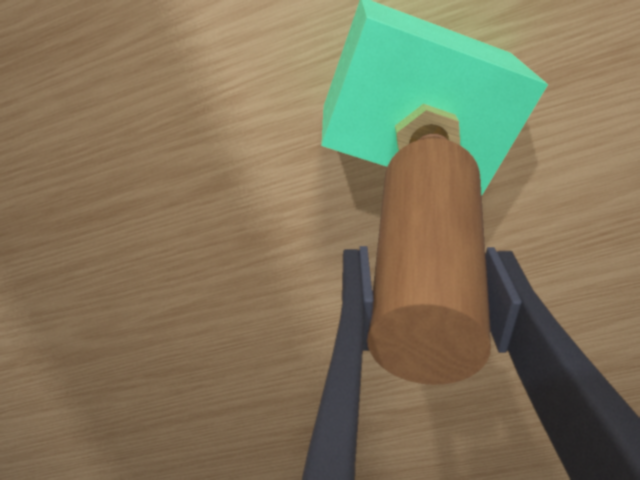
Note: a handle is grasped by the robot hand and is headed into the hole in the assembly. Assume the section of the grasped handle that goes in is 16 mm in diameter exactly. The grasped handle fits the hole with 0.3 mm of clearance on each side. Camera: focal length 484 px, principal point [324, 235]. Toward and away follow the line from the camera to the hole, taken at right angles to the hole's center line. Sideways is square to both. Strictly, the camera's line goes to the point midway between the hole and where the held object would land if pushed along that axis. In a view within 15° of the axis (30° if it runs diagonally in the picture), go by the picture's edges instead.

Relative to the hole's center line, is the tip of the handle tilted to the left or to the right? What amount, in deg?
10 degrees right
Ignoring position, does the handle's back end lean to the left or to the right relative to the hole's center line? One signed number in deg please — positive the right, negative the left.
-10
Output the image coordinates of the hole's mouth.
[429, 143]
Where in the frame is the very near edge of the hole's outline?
[422, 126]
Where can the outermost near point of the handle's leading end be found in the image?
[426, 135]
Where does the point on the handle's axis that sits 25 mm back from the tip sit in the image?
[431, 183]
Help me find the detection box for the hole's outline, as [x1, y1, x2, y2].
[408, 124, 449, 161]
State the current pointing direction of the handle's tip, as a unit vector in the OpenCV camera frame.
[0.18, -0.60, 0.78]
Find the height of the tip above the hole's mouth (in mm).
8
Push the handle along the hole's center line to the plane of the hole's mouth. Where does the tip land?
[429, 143]
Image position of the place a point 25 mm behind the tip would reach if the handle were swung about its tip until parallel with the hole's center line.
[444, 180]
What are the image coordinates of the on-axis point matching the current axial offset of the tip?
[432, 151]
